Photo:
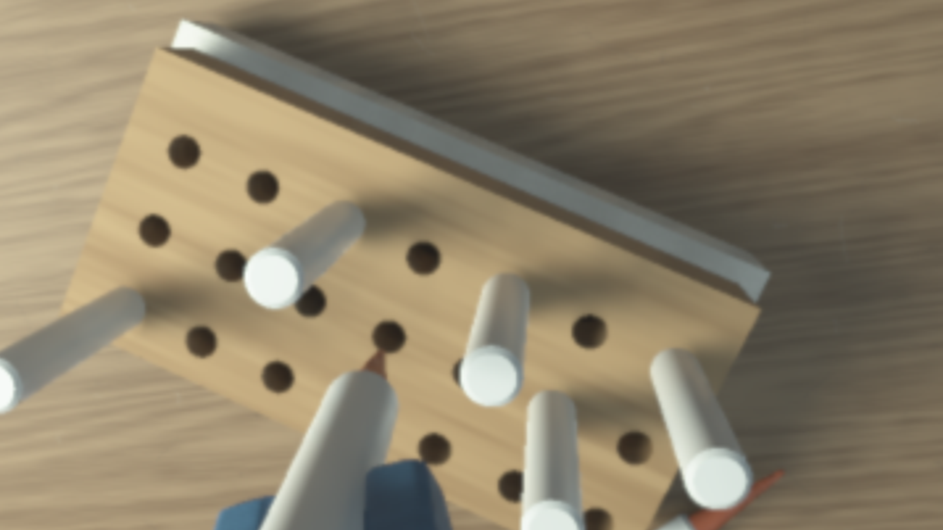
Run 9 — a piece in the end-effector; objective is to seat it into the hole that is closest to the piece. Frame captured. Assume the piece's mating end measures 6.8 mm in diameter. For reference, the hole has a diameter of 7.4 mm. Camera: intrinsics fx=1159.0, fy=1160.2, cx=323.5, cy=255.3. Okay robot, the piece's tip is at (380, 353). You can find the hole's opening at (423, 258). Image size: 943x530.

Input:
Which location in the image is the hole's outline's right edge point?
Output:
(441, 258)

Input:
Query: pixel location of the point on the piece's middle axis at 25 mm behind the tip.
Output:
(362, 403)

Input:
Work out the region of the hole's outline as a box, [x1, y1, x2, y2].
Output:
[405, 240, 441, 275]

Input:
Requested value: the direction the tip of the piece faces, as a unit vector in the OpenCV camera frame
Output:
[0.14, -0.18, 0.97]

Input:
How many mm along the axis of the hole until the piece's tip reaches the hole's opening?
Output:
Can't tell exactly from nearly end-on: about 59 to 84 mm. A side view would settle it.

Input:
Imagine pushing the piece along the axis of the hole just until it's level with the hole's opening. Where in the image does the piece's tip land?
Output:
(426, 272)

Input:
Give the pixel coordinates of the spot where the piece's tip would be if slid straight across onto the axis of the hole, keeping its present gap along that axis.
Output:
(377, 334)

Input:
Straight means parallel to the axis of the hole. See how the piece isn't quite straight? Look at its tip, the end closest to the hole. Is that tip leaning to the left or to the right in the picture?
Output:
Left

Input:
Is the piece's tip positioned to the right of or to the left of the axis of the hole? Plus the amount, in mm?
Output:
0.6 mm right

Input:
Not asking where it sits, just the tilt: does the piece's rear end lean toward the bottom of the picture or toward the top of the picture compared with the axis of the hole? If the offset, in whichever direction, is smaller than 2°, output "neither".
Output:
neither

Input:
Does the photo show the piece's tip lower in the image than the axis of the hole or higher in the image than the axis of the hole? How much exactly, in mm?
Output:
2.9 mm lower

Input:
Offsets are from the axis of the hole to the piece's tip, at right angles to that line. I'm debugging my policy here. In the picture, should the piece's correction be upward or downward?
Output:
Upward
